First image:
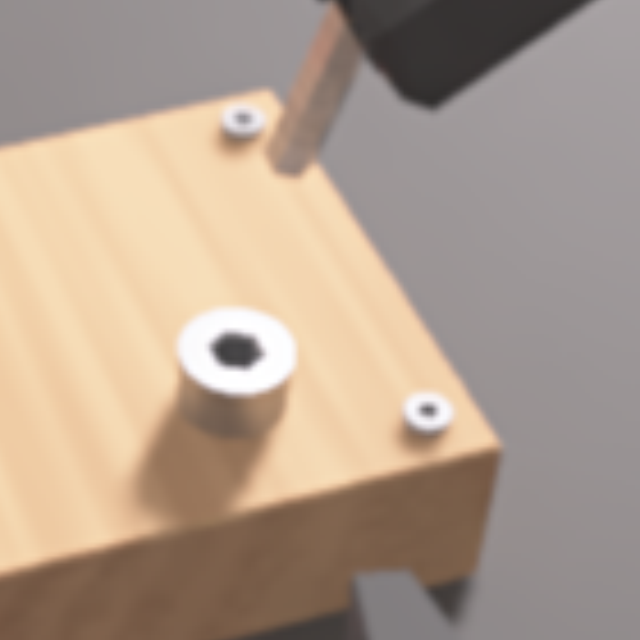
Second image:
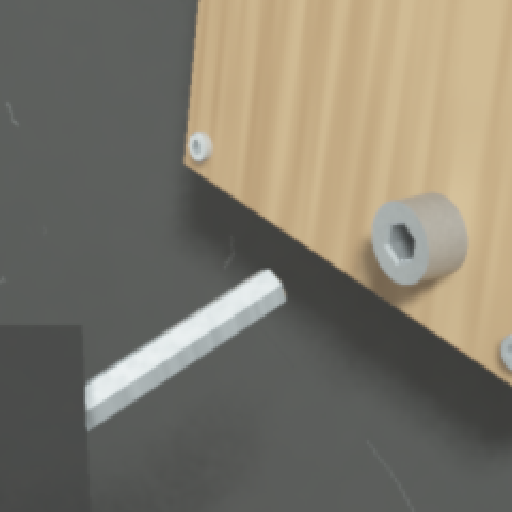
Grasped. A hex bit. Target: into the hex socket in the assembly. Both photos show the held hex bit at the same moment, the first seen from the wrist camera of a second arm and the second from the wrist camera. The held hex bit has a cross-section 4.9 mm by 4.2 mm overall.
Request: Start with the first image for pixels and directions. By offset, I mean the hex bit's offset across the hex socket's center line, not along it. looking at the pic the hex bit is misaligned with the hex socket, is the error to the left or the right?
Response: to the right
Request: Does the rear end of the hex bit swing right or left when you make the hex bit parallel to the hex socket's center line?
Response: Left
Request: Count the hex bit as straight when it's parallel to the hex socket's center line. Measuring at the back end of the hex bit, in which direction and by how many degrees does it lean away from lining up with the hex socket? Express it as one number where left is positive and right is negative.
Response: -10°
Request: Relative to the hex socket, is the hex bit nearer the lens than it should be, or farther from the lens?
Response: Farther
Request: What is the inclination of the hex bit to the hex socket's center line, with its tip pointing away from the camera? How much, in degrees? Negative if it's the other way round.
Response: 18
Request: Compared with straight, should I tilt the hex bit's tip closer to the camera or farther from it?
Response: Closer to the camera.
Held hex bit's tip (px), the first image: (288, 159)
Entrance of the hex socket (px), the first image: (236, 350)
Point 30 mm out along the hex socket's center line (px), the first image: (261, 112)
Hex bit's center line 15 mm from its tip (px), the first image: (328, 73)
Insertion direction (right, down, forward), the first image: [0.01, 0.72, 0.69]
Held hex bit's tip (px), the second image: (274, 284)
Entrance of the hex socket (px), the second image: (399, 243)
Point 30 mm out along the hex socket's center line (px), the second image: (206, 290)
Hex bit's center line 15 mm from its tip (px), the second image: (171, 351)
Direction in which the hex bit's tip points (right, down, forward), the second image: [0.79, -0.42, 0.44]
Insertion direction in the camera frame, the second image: [0.82, -0.09, 0.56]
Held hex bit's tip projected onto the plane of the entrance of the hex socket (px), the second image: (419, 248)
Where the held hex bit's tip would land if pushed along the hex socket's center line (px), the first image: (267, 336)
